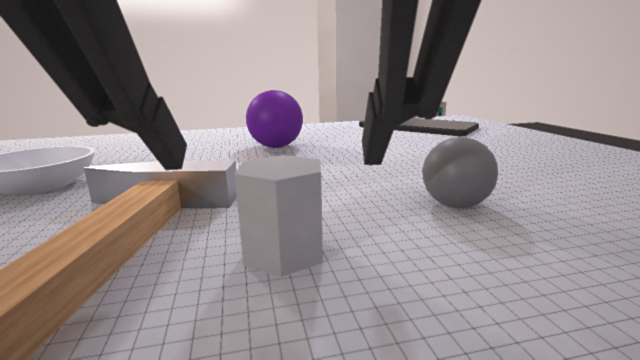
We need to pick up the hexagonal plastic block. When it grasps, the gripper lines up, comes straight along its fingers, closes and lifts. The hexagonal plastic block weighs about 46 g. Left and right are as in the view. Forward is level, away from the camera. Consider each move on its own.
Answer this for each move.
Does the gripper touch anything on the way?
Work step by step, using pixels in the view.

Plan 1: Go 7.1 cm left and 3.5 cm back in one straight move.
Path of the gripper's tip: (274, 154) to (89, 178)
Height above the table: 4.4 cm to 4.4 cm
After 2.4 cm, a finger hits the hexagonal plastic block at (320, 165).
Answer: Yes

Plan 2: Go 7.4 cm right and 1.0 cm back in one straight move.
Path of the gripper's tip: (274, 154) to (427, 156)
Height above the table: 4.4 cm to 4.4 cm
After 3.1 cm, a finger hits the hexagonal plastic block at (243, 161).
Answer: Yes

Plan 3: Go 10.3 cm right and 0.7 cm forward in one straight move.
Path of the gripper's tip: (274, 154) to (473, 147)
Height above the table: 4.4 cm to 4.4 cm
After 3.3 cm, a finger hits the hexagonal plastic block at (247, 160).
Answer: Yes
